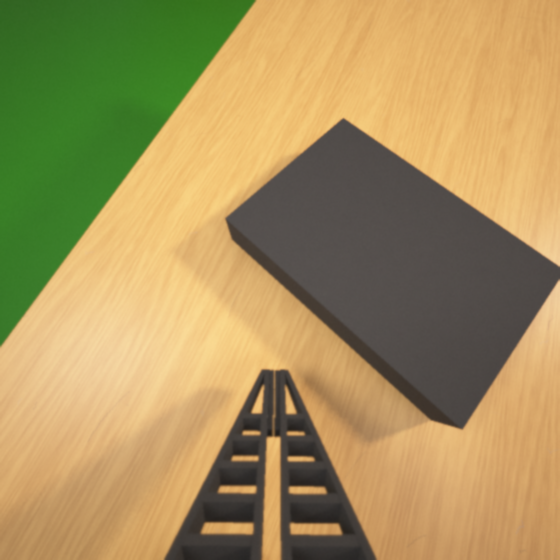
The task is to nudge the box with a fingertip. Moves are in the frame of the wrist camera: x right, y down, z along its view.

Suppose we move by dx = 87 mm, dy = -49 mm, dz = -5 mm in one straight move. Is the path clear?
Yes.
